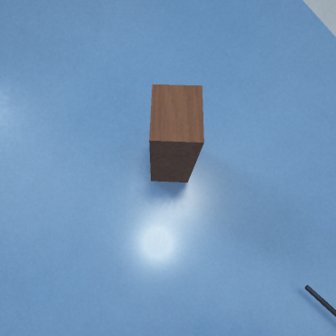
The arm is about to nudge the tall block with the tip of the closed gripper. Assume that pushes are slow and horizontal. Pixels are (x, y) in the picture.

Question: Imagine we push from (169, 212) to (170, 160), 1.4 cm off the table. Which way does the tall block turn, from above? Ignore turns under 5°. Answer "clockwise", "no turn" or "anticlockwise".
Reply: no turn
